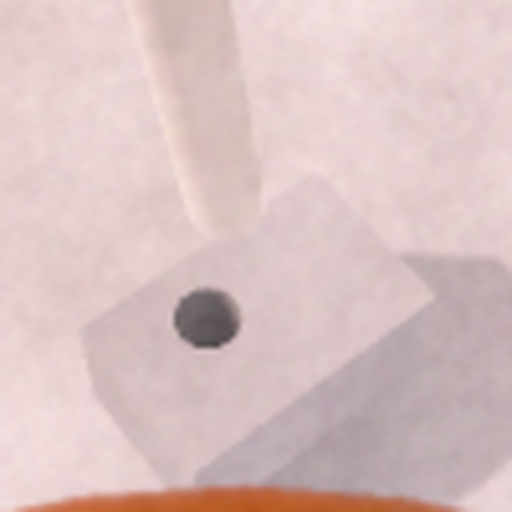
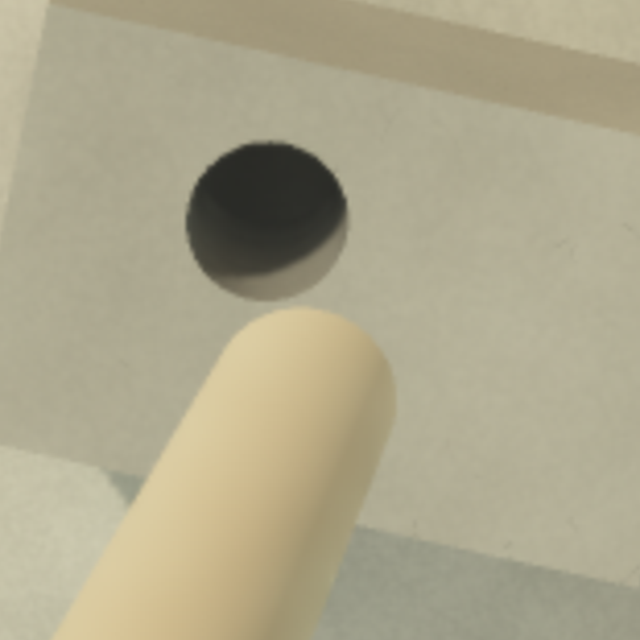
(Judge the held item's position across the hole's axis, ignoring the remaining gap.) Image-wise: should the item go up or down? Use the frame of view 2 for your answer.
Up
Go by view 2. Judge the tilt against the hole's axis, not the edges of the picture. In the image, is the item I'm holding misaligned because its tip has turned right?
Yes
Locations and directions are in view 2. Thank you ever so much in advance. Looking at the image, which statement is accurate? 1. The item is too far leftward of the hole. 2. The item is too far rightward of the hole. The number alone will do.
2
